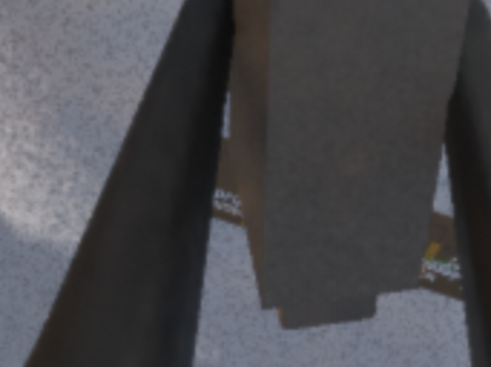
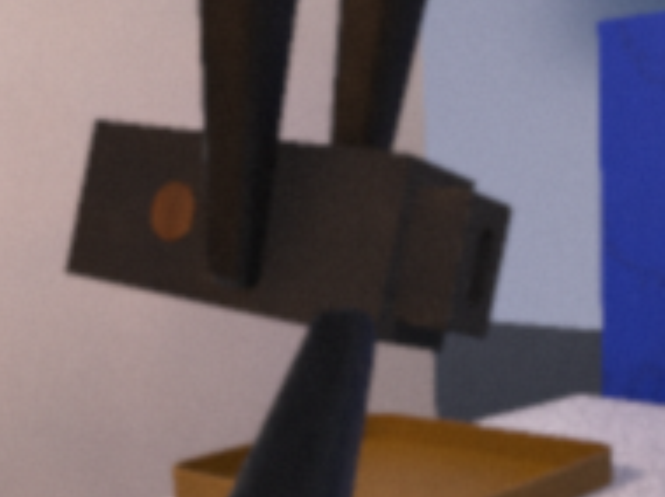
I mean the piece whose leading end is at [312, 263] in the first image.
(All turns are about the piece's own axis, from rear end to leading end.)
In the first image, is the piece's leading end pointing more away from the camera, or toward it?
away

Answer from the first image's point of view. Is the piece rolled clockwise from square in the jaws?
no
